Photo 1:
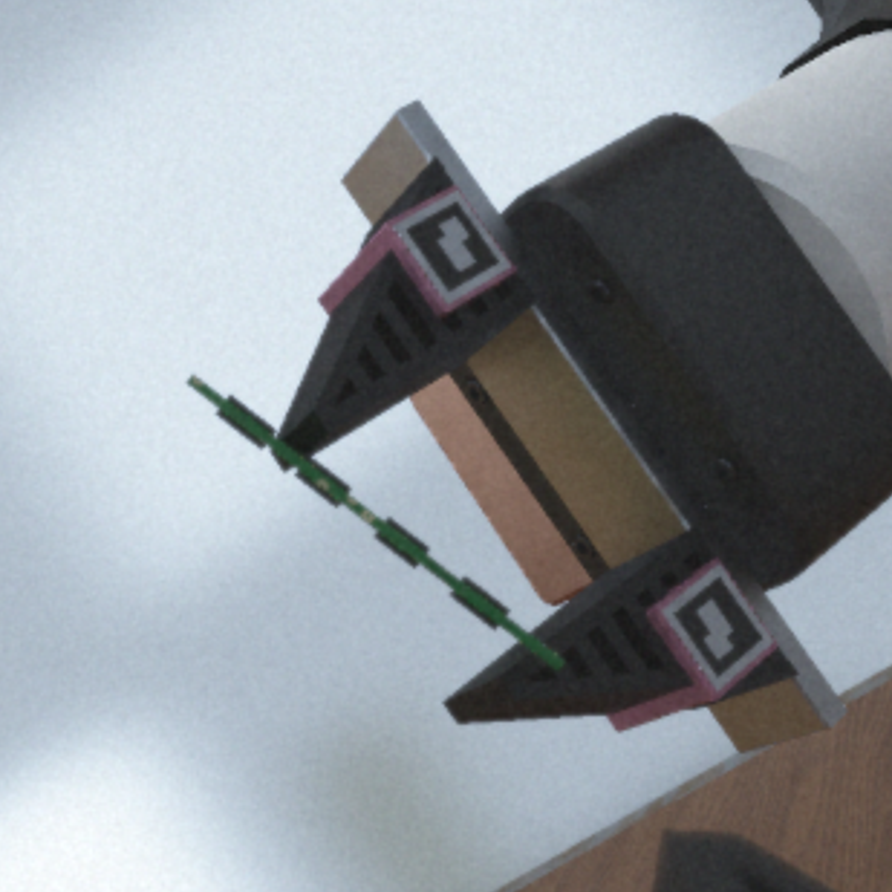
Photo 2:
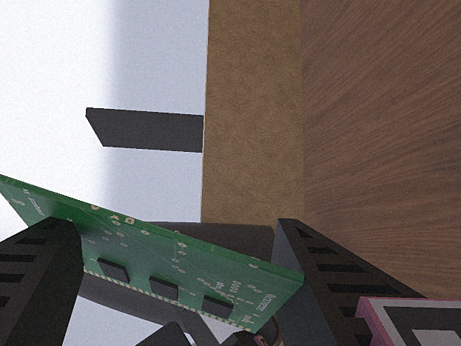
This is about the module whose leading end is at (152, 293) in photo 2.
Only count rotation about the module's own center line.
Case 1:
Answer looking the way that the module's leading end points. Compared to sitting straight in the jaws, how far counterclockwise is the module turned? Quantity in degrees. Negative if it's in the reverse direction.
-18

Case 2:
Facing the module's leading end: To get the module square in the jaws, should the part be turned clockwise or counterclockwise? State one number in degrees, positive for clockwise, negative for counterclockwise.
18

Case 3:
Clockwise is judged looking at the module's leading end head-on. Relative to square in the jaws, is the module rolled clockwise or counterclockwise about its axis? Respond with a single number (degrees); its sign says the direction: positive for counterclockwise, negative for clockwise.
18
